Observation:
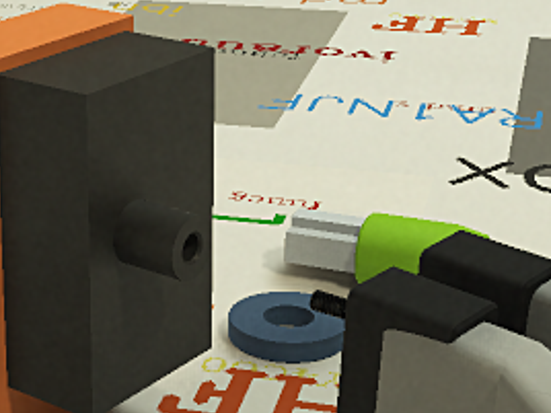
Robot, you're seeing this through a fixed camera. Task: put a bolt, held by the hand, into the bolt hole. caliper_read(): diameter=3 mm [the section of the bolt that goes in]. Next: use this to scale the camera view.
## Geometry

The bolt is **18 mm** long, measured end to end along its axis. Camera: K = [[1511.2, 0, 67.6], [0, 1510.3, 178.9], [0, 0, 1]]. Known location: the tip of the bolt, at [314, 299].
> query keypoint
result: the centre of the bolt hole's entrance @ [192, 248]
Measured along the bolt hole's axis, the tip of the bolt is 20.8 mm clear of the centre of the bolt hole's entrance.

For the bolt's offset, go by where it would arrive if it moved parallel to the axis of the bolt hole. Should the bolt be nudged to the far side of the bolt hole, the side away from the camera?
No
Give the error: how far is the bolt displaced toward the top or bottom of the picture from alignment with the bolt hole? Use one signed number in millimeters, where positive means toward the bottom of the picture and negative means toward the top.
+2 mm
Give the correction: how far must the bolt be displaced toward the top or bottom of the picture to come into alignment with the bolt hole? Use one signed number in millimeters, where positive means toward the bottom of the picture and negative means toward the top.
-2 mm
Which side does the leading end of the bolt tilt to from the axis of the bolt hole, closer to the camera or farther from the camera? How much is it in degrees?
Unclear from this view: probably between 16.0° closer and 12.0° farther. I'd look again from closer, or from another side.
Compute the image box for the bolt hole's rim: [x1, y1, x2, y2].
[184, 234, 200, 262]
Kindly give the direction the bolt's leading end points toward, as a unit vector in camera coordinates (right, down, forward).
[-0.76, -0.21, 0.62]
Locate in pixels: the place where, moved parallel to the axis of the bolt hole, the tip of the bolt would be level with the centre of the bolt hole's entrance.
[192, 263]
